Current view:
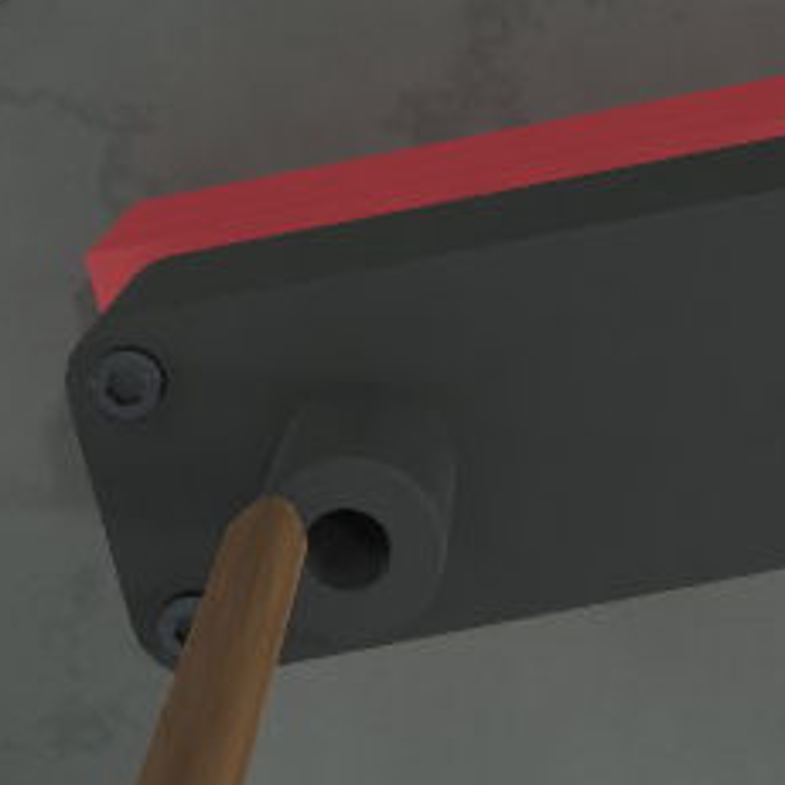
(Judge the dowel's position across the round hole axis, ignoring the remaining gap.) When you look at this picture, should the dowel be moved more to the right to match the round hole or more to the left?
right
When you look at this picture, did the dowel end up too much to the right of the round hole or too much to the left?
left
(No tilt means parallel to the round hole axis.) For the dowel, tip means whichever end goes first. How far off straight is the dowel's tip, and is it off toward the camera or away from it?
4.5°, toward the camera
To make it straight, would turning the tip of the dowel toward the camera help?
No
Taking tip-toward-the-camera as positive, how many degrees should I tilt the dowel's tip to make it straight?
-4.5 degrees
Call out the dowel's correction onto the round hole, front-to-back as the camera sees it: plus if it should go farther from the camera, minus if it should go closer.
+10 mm
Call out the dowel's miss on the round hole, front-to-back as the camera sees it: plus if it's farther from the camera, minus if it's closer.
-10 mm
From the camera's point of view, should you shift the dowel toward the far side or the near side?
The far side
